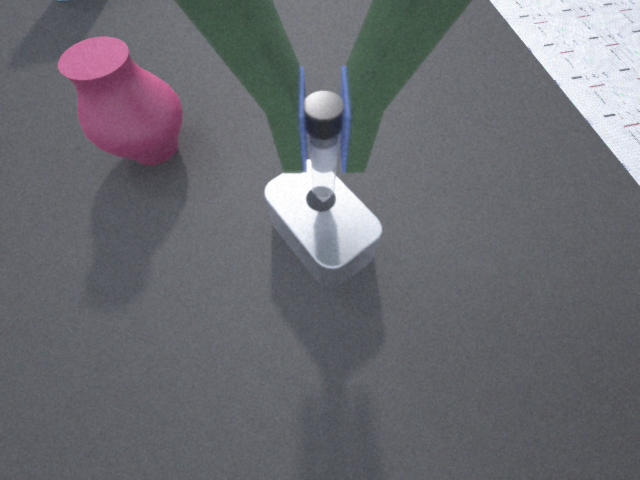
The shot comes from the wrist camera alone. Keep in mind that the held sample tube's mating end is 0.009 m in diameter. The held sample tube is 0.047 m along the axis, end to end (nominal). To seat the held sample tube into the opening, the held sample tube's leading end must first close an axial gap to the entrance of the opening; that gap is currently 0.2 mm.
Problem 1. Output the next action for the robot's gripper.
It's lined up and straight, so guide it straight in.
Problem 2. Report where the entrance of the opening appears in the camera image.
x=320, y=198
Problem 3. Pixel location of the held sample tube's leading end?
x=323, y=199
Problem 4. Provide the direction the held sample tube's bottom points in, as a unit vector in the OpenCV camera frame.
[0.01, 0.43, 0.90]
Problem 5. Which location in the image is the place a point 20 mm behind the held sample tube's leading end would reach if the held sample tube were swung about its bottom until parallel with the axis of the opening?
x=323, y=167
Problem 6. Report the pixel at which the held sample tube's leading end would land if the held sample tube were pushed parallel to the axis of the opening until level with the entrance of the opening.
x=323, y=199
